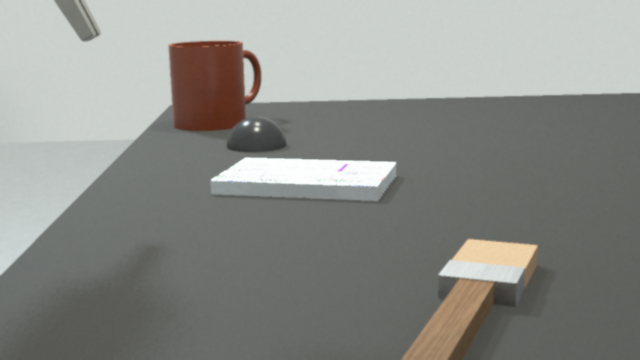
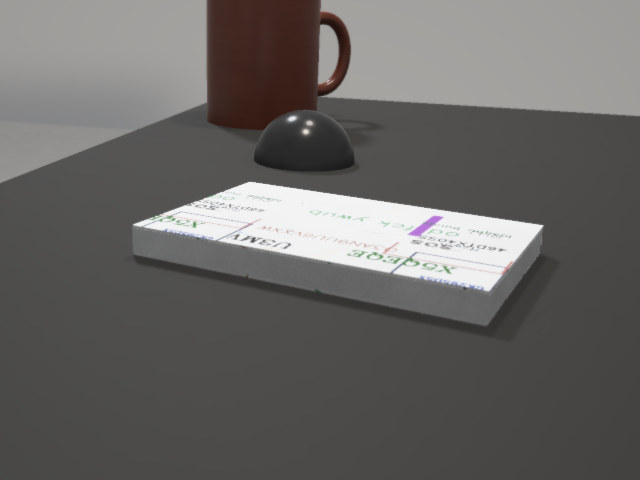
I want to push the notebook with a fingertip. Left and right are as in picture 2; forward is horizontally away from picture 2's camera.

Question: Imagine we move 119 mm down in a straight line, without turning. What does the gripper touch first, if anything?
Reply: Nothing
